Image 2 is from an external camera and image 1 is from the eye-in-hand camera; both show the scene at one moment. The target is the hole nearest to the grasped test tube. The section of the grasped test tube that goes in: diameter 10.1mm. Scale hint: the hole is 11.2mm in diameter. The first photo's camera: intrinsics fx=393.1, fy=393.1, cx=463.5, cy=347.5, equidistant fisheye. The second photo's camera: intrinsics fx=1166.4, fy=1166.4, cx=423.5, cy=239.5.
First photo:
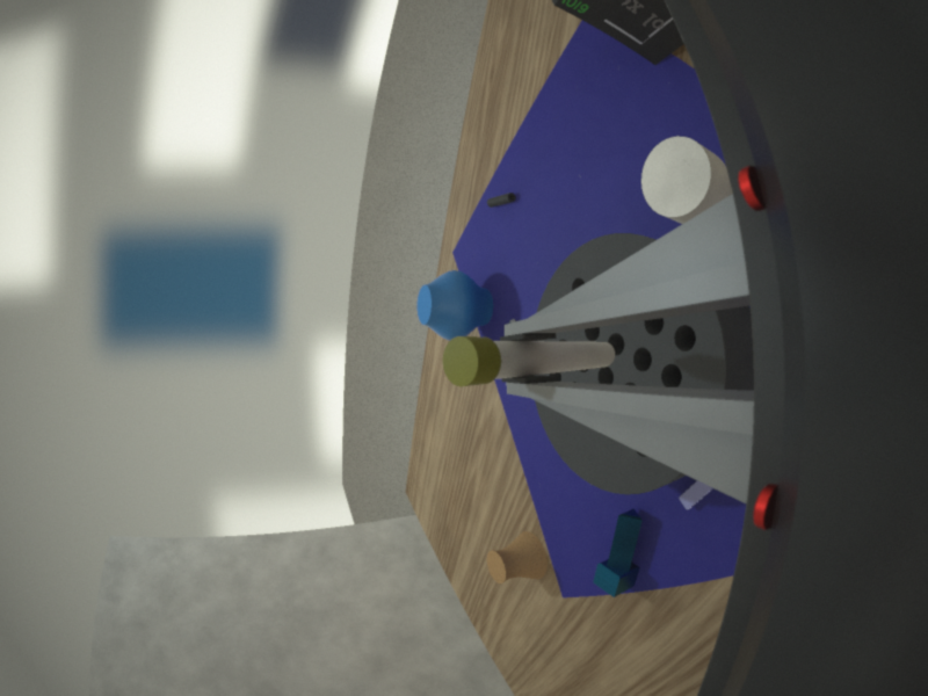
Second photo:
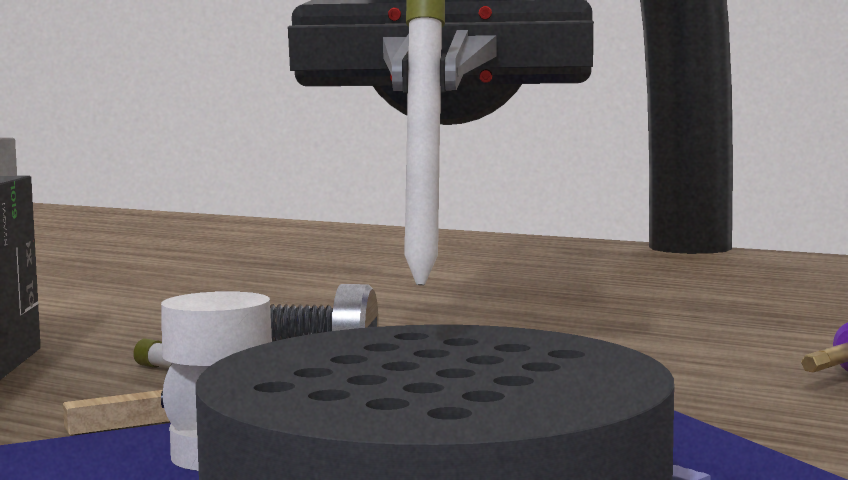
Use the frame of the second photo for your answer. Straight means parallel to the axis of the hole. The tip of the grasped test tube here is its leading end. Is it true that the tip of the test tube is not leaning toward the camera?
No
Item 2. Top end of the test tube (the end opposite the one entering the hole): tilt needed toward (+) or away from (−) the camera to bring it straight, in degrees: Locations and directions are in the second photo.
18°
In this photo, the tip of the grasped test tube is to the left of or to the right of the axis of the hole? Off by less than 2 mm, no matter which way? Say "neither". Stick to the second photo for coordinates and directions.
Left
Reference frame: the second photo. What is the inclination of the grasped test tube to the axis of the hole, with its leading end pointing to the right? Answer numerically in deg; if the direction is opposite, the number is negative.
-2
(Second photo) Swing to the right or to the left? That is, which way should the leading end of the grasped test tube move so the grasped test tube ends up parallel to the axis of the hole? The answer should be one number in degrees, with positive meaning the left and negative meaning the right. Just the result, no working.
-2
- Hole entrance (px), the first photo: [642, 359]
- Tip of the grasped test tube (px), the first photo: [612, 354]
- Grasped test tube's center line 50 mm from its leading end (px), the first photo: [550, 357]
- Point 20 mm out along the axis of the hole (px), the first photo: [614, 361]
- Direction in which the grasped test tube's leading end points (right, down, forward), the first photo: [0.71, -0.01, 0.71]
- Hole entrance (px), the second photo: [432, 353]
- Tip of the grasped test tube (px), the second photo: [420, 284]
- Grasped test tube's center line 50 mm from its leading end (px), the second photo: [423, 123]
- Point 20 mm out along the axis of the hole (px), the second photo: [431, 288]
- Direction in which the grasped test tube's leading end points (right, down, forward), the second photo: [-0.02, 0.98, -0.18]
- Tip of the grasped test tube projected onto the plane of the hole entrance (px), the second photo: [421, 353]
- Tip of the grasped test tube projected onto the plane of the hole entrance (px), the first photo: [641, 352]
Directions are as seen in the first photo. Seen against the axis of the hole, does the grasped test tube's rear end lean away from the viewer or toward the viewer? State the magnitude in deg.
Toward, 18°
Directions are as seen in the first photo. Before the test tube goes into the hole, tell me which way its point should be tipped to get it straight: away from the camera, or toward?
Toward
